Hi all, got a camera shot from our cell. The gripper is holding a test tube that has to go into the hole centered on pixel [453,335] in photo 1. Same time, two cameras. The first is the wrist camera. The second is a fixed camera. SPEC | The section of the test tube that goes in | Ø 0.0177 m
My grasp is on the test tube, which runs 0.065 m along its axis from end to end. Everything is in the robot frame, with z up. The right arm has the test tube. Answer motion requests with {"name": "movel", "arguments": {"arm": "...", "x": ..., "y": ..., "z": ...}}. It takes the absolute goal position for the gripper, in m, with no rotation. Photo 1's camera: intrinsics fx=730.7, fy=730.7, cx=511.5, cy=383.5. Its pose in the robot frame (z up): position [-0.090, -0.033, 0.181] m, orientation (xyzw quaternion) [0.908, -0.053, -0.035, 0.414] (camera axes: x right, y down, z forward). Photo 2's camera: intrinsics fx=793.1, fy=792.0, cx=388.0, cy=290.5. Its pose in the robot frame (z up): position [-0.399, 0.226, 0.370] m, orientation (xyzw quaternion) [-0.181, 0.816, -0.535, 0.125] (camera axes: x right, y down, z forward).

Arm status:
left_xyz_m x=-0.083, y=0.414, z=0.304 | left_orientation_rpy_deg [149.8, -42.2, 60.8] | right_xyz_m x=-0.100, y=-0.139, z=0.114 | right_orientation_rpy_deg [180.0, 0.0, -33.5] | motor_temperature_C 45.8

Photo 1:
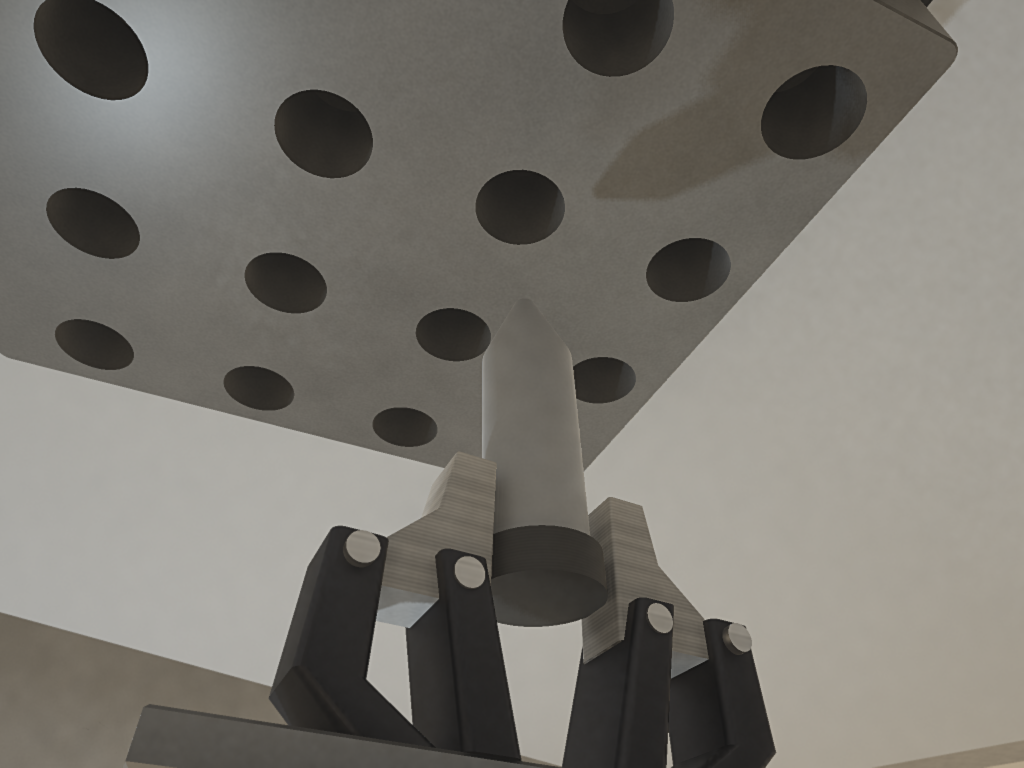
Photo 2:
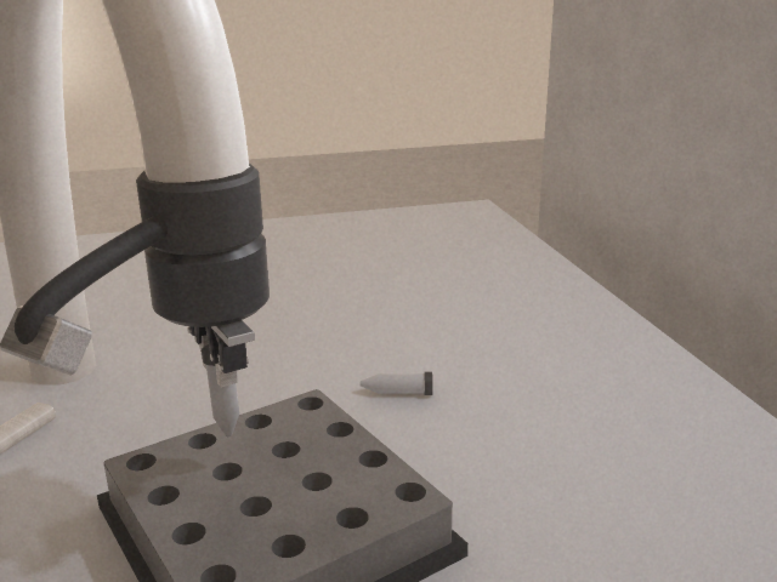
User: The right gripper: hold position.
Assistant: {"name": "movel", "arguments": {"arm": "right", "x": -0.100, "y": -0.139, "z": 0.114}}
